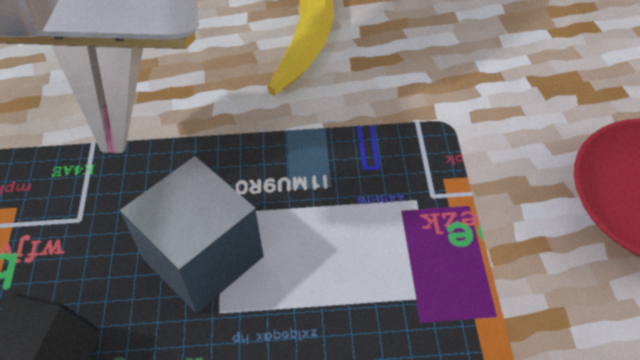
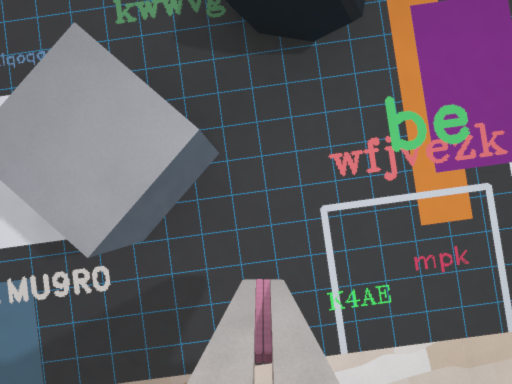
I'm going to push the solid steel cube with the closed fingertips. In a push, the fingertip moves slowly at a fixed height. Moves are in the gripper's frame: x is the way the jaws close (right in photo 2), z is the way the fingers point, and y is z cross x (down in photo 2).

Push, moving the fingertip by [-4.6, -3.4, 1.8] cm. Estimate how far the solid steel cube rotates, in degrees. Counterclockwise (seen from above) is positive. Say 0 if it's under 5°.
0
